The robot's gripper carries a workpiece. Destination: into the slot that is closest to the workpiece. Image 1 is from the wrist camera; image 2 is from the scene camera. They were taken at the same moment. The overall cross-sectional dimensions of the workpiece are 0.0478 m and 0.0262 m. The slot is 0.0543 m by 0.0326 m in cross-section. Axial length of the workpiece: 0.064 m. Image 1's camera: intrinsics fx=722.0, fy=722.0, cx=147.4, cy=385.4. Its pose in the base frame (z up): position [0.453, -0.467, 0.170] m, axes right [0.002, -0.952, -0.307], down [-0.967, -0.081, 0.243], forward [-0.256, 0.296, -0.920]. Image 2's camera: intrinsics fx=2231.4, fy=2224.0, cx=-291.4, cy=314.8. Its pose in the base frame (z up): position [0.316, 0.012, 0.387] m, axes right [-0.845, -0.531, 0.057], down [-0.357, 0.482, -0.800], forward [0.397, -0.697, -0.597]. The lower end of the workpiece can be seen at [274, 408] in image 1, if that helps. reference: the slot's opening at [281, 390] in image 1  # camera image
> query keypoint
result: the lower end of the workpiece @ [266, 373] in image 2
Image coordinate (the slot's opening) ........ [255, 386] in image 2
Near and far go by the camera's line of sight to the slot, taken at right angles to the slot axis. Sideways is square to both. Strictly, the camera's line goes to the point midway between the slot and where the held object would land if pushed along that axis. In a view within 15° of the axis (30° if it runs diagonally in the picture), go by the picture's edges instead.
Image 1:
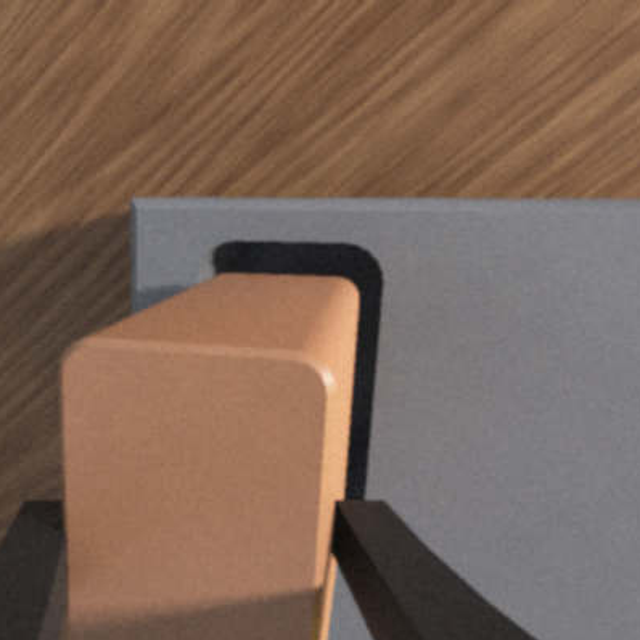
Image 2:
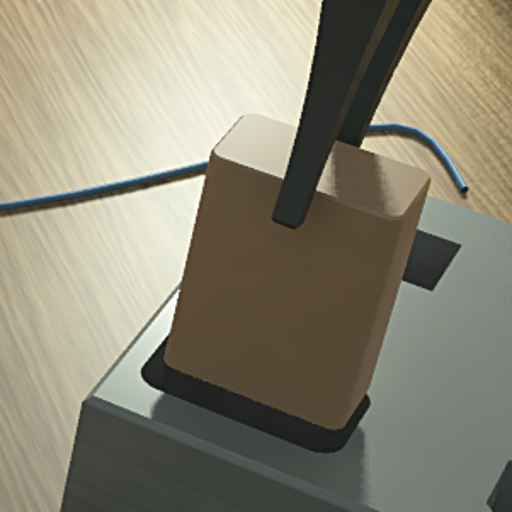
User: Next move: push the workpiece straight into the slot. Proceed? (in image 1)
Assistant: Yes. It's lined up and straight, so slide it straight in.
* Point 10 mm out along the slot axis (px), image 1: [273, 405]
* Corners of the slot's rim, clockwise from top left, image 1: [198, 239], [386, 243], [361, 537], [193, 514]
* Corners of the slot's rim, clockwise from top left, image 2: [180, 318], [377, 393], [335, 460], [131, 379]
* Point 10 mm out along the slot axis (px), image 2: [263, 355]
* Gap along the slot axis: 5.4 mm
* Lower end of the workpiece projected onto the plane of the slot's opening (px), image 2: [261, 390]
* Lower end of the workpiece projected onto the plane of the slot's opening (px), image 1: [278, 400]
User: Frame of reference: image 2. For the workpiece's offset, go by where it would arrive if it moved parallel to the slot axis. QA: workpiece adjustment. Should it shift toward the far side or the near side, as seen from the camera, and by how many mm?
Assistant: Far side, 0.8 mm
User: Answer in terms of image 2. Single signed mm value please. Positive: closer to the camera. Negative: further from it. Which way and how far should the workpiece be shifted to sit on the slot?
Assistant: -0.8
